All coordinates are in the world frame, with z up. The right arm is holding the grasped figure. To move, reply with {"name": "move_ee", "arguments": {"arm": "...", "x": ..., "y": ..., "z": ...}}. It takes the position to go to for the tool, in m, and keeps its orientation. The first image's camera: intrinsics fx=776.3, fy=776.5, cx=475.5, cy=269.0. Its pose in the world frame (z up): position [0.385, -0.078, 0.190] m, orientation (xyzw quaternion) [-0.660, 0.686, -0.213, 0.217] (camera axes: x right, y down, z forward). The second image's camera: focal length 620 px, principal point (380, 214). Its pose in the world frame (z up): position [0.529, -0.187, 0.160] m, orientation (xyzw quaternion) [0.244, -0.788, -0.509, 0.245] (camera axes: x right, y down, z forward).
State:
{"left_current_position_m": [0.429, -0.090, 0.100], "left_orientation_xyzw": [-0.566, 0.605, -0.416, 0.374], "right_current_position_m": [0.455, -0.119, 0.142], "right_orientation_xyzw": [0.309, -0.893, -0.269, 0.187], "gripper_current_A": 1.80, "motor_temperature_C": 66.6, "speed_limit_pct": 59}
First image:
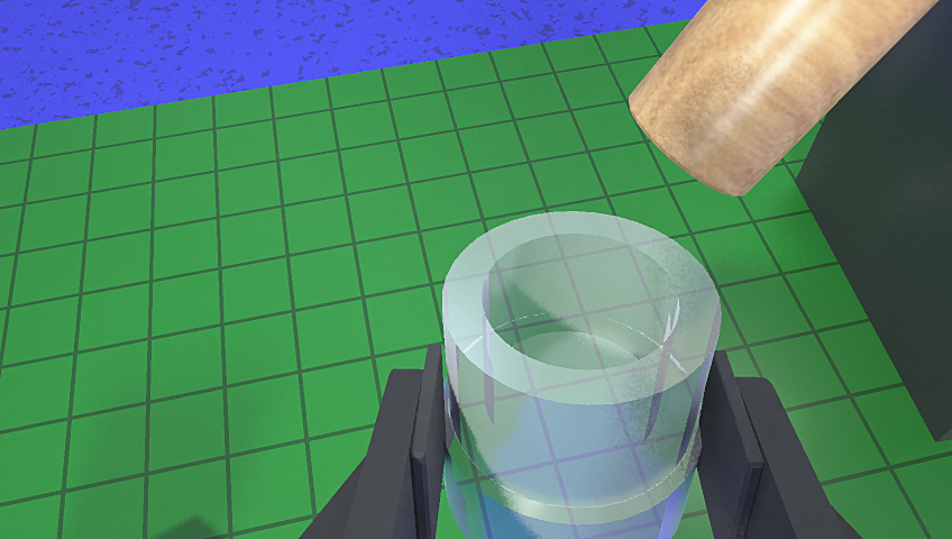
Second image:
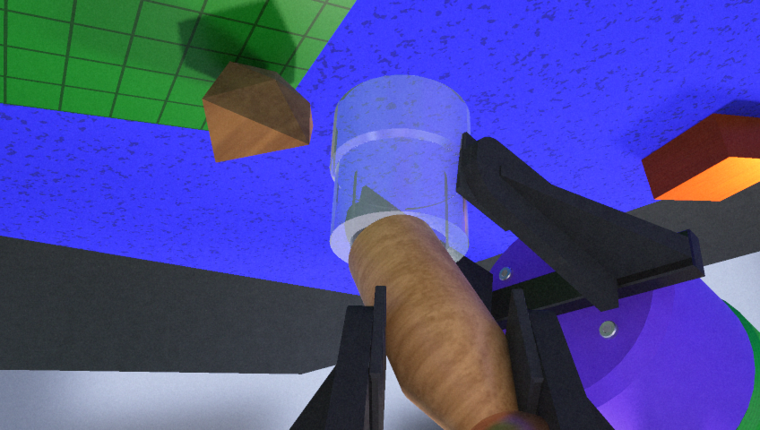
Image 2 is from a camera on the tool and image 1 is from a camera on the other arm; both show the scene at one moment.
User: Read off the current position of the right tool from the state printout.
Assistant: [0.455, -0.119, 0.142]
